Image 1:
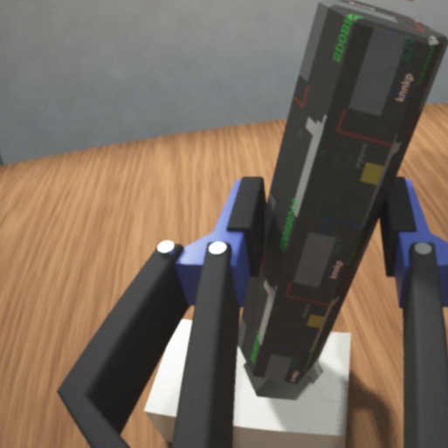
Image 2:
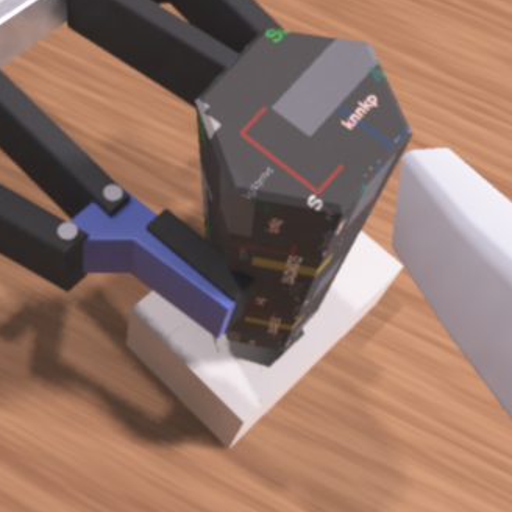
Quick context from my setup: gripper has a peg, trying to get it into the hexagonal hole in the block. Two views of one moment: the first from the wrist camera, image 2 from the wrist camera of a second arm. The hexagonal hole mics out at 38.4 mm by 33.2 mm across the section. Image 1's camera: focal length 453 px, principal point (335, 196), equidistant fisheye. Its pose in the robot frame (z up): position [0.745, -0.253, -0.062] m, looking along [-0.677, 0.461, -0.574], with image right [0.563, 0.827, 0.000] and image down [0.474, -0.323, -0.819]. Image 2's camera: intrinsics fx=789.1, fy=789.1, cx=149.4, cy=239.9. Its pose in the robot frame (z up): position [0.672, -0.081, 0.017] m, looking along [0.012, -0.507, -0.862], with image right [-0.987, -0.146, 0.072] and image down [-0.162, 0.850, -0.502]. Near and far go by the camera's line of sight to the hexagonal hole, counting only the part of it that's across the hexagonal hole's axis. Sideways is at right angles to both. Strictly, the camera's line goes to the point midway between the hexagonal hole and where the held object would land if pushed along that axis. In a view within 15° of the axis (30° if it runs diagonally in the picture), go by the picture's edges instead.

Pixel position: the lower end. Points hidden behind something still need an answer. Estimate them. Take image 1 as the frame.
(277, 351)
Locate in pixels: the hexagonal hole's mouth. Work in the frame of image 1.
(282, 368)
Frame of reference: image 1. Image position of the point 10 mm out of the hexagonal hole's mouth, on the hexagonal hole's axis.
(280, 356)
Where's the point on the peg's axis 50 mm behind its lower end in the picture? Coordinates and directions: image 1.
(303, 273)
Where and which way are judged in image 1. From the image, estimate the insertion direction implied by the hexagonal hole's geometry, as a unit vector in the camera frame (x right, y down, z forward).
[0.00, 0.82, 0.57]
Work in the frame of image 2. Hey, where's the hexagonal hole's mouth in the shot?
(253, 318)
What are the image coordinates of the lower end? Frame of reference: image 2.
(263, 300)
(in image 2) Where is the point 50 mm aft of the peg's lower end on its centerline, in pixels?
(271, 262)
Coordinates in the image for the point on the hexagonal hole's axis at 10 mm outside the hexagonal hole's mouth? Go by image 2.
(258, 307)
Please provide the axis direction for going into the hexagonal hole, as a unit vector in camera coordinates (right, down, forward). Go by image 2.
[-0.07, 0.50, 0.86]
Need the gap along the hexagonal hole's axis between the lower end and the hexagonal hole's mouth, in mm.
14 mm
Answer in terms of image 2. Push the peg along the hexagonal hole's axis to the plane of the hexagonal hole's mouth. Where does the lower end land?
(255, 317)
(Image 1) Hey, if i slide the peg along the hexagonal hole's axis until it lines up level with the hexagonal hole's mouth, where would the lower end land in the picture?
(280, 368)
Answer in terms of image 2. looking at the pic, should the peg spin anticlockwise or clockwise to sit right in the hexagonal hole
clockwise
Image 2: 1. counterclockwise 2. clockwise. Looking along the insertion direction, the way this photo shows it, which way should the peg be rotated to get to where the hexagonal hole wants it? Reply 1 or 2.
2
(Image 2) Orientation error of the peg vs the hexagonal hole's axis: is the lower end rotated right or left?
right
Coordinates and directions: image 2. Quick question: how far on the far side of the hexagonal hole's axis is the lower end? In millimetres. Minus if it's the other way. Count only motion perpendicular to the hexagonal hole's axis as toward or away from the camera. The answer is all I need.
1
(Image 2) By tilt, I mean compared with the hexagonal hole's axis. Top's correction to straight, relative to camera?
16° away from the camera.
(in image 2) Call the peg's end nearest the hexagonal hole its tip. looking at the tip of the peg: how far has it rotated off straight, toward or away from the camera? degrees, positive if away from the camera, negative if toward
+16°
